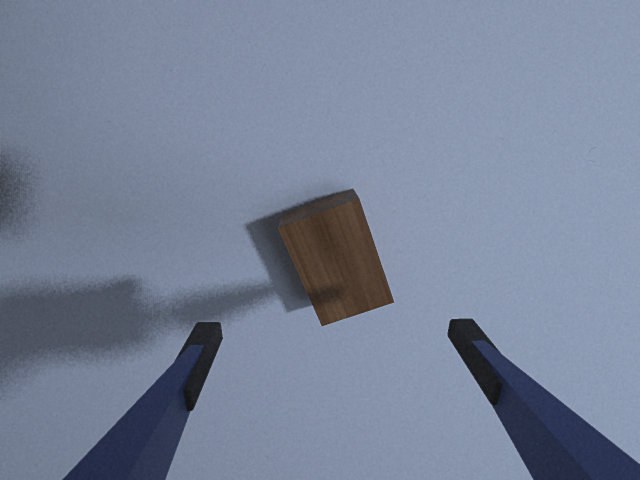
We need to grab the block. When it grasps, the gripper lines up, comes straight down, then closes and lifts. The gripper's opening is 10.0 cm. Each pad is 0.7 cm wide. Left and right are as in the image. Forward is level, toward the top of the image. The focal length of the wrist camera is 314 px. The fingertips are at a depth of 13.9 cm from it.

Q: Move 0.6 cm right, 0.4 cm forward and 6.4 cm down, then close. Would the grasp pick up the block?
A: Yes.

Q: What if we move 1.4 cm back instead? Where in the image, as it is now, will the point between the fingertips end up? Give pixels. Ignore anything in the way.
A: [335, 354]

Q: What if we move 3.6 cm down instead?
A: [331, 288]
